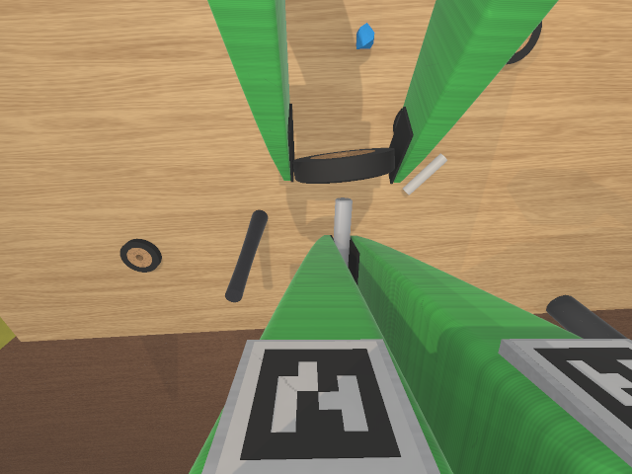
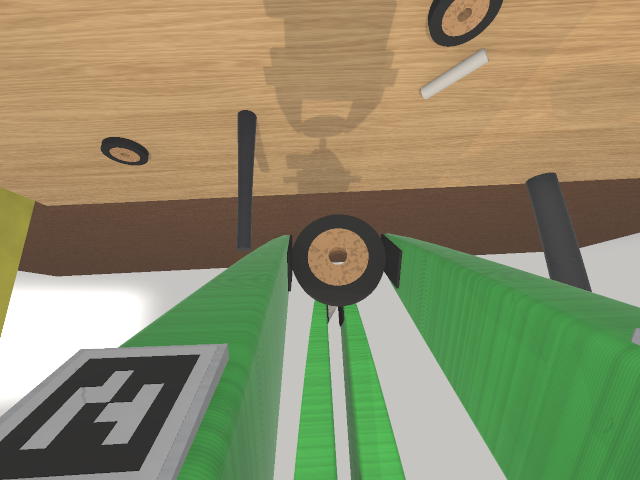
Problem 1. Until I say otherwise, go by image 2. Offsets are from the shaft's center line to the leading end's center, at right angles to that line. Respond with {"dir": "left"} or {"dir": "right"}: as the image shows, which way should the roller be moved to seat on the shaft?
{"dir": "right"}
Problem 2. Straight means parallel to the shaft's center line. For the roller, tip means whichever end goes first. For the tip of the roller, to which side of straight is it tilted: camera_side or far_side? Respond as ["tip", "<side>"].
["tip", "far_side"]
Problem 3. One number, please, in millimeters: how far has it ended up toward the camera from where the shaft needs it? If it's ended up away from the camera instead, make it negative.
-4.7 mm
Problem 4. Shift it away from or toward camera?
Toward
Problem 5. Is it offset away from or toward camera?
Away
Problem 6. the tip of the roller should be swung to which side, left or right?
left
